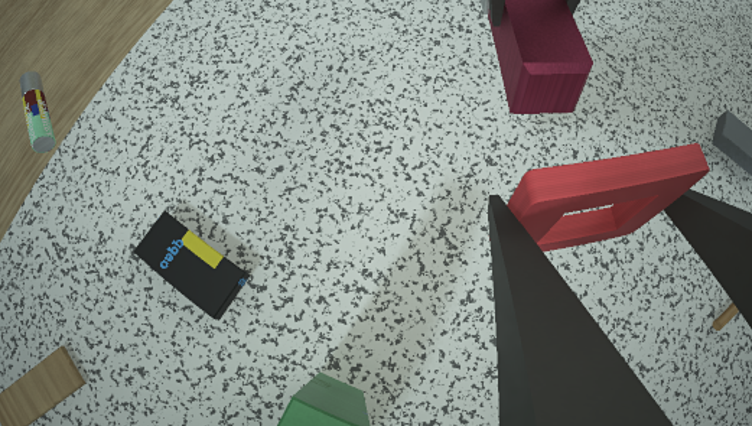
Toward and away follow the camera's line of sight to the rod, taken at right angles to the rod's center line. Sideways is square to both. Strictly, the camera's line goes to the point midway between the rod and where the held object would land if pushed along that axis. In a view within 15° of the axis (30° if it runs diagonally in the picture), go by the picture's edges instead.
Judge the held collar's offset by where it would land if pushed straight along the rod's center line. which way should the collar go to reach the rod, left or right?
left
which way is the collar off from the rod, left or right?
right
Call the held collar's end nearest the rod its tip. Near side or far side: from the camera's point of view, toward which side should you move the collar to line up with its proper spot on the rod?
Near side
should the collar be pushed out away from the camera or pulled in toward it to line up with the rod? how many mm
pulled in toward the camera, 4.0 mm
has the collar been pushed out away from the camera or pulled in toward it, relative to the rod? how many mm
pushed out away from the camera, 4.0 mm
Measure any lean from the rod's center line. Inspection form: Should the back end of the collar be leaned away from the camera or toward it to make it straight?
The back end should be leaned 8° toward the camera.
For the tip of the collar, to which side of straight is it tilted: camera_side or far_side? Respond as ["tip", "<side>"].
["tip", "camera_side"]
